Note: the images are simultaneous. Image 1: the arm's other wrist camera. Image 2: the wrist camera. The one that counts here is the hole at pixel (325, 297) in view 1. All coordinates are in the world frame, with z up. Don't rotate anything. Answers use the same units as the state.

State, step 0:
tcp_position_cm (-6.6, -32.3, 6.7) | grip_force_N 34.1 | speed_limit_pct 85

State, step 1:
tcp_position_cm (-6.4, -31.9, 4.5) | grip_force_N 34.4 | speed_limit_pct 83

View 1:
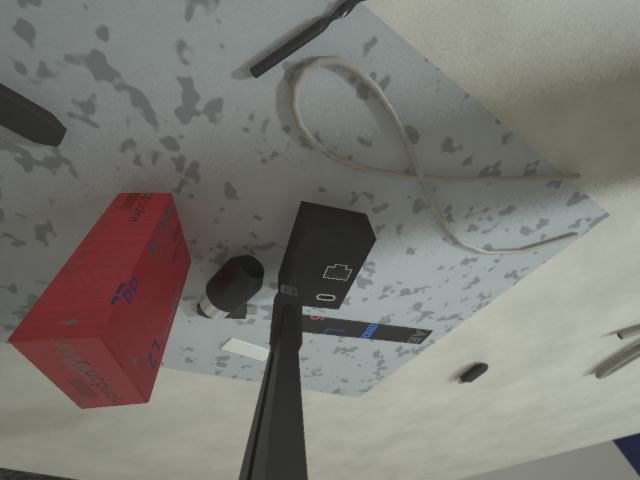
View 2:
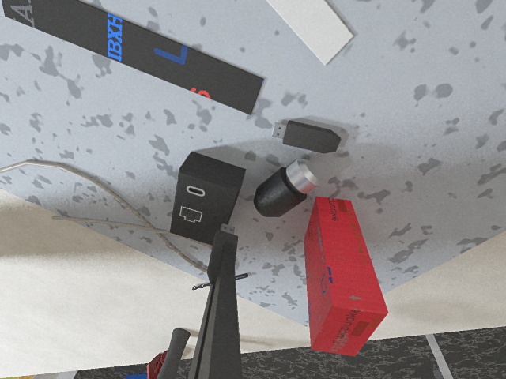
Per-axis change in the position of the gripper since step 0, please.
(0.2, 0.4, -2.2)

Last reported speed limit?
83%

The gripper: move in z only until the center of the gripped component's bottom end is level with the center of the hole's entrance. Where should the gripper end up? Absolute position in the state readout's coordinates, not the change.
(-6.4, -31.9, 3.8)
